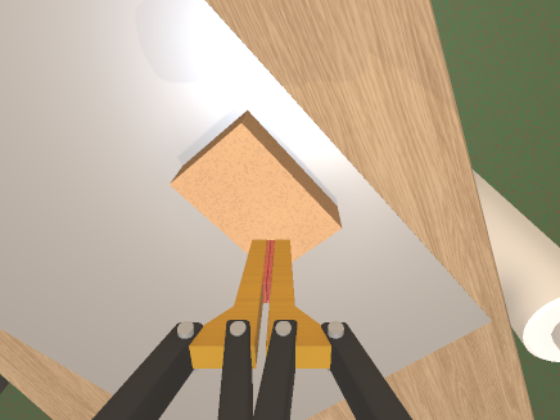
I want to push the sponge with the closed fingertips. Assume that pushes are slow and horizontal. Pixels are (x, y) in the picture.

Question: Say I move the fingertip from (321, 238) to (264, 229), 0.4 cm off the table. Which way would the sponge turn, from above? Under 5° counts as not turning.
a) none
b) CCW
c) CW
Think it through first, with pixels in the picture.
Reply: In the picture, it goes mostly left.
The center of mass is at (260, 196). Projected to the push's height, it's at (261, 189).
The push's line passes below the center of mass.
Pushing left, below the center of mass, turns it clockwise.
Answer: c
